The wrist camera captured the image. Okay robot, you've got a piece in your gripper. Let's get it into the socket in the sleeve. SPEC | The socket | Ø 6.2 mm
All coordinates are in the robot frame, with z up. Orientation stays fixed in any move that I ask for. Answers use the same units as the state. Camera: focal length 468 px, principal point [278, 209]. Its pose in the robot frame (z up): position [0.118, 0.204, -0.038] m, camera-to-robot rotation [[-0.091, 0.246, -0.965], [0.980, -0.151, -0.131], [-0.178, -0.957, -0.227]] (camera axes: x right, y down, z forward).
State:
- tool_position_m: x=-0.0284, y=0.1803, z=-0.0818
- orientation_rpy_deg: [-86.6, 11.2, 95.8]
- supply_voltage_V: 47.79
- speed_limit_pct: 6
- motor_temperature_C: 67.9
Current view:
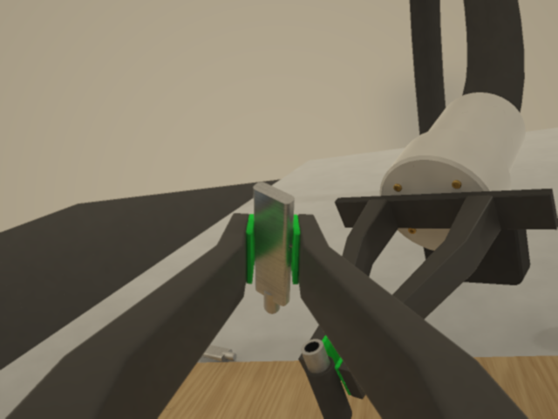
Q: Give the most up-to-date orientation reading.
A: [-86.6, 11.2, 95.8]
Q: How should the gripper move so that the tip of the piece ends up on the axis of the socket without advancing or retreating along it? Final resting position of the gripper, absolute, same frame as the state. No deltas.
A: x=-0.0339, y=0.1875, z=-0.0800
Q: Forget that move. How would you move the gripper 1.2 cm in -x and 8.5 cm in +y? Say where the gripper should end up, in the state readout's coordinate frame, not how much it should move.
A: x=-0.0404, y=0.2653, z=-0.0818
